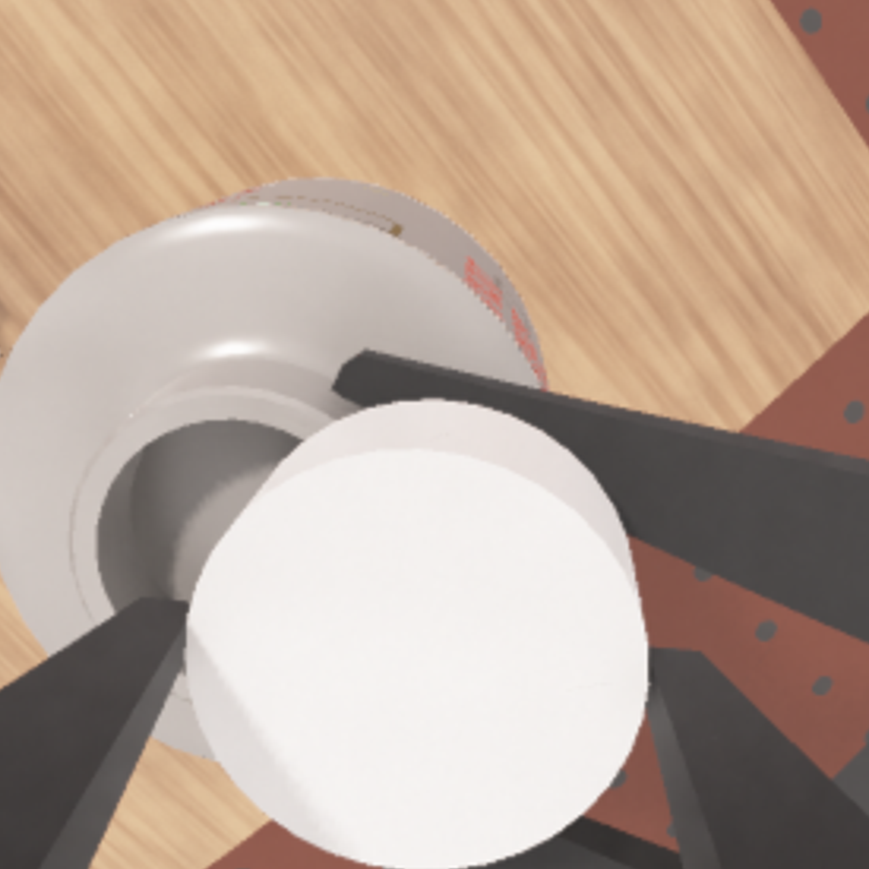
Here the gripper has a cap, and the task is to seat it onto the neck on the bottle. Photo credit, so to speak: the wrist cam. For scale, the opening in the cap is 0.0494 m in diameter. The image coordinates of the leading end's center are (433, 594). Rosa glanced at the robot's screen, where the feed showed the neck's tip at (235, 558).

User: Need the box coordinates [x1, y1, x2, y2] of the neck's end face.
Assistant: [72, 395, 403, 709]
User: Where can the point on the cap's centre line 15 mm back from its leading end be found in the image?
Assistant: (422, 636)
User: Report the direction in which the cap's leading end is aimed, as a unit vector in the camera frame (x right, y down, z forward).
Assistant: [0.08, -0.05, 1.00]
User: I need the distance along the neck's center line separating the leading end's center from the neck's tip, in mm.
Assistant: 2.9
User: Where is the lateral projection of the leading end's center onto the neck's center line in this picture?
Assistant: (231, 566)
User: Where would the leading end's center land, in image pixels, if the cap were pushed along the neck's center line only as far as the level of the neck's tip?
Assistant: (433, 586)
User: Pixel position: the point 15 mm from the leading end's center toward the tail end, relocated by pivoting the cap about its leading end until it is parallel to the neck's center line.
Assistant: (427, 638)
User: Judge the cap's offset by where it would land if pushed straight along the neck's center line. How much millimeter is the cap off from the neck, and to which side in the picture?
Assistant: 26.4 mm to the right
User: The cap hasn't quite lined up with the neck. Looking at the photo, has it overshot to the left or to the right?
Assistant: It has overshot to the right.
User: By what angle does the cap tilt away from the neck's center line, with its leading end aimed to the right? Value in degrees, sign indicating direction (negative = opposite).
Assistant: 3
